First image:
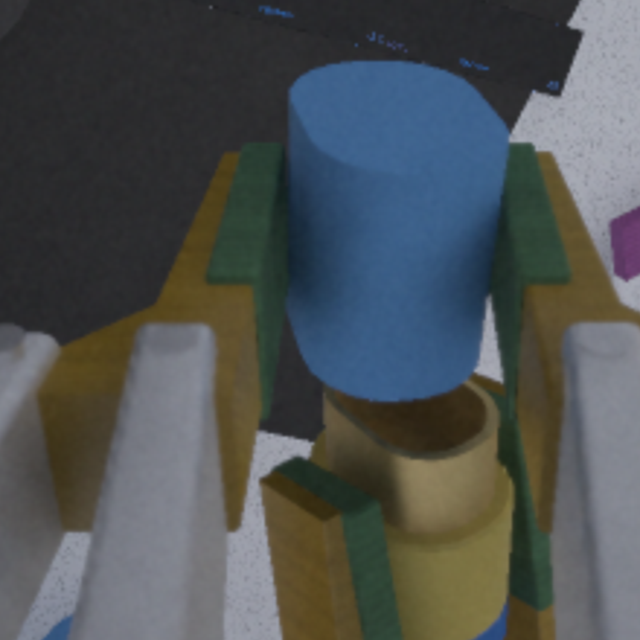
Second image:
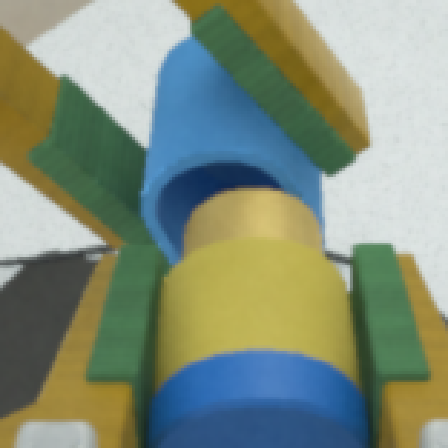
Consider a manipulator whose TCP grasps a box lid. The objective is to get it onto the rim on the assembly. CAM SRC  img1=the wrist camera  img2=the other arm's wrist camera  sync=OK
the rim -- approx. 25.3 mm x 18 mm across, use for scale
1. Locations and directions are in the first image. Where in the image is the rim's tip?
x=409, y=398
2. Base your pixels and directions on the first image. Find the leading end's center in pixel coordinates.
x=380, y=325
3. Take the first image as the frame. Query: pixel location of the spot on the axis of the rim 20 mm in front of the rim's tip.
x=410, y=271
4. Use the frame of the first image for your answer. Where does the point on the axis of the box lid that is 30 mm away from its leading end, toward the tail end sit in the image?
x=396, y=116
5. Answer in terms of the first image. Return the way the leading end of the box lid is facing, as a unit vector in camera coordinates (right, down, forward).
[-0.06, 0.86, 0.50]
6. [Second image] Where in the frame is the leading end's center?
x=234, y=232
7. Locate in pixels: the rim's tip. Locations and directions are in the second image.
x=252, y=265
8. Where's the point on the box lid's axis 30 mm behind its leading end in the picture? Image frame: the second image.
x=238, y=107
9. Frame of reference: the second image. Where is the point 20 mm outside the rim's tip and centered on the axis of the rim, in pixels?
x=250, y=178
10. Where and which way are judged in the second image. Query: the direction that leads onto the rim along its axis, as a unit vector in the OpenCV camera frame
[0.00, 0.68, -0.73]
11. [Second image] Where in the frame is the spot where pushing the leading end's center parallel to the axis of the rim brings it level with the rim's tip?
x=235, y=283
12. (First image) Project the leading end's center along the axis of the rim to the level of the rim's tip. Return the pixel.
x=381, y=394
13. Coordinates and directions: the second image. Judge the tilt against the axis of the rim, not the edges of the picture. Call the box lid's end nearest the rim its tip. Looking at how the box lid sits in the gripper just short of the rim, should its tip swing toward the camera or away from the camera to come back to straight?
Its tip should swing 4° toward the camera.
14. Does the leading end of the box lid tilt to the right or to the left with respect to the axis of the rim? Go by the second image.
left
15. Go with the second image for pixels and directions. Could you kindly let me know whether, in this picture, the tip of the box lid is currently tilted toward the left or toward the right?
The tip is tilted toward the left.
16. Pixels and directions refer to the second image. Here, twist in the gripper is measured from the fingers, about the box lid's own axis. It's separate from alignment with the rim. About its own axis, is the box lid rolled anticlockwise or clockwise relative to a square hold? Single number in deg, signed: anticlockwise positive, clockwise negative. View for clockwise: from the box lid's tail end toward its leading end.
16
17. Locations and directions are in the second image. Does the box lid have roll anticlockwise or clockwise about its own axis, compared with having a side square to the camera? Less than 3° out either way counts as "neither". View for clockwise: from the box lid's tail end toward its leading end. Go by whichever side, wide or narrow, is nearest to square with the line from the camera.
clockwise
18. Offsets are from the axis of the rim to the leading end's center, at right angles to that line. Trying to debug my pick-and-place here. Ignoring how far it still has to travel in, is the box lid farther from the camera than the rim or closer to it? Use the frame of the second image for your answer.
Farther
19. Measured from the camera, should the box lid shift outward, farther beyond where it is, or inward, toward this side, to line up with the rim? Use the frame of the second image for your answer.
Inward
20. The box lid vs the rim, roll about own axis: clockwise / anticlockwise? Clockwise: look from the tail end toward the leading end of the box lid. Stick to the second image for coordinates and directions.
clockwise
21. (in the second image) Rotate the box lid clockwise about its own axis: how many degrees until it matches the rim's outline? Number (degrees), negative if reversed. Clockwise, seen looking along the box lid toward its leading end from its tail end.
-23
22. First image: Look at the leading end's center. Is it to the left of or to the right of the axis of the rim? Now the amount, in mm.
left, 3.8 mm
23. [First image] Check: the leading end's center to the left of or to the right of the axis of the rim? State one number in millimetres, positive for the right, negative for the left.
-3.8
